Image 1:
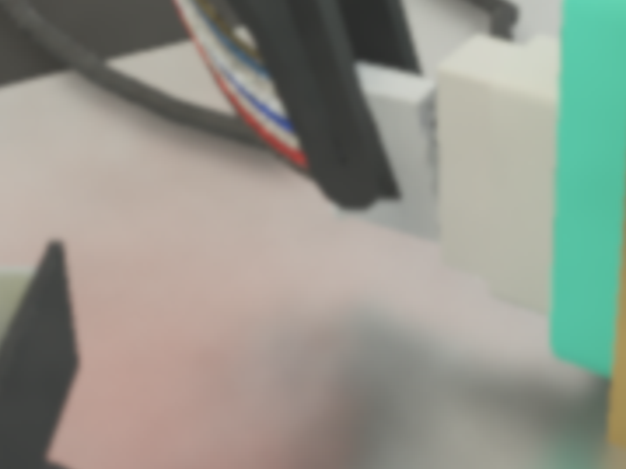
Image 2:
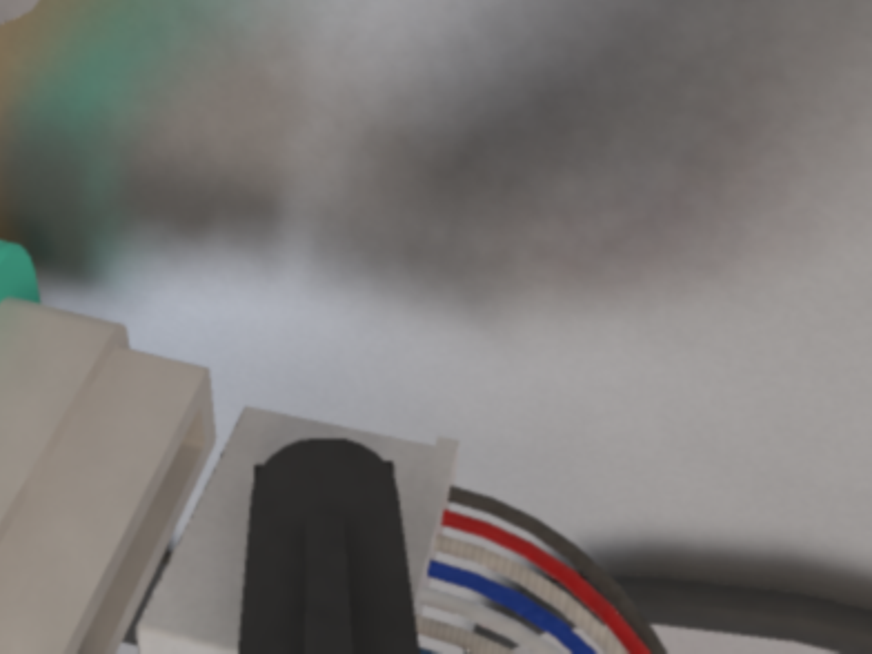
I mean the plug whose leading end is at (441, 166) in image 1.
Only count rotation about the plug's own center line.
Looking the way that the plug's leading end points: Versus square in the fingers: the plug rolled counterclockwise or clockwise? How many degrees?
9° clockwise
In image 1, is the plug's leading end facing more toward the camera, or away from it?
toward
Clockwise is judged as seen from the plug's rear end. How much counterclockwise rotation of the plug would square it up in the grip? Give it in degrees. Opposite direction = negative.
9
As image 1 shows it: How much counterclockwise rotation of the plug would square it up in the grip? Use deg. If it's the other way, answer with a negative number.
-9
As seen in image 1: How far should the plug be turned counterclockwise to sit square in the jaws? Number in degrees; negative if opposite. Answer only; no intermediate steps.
-9
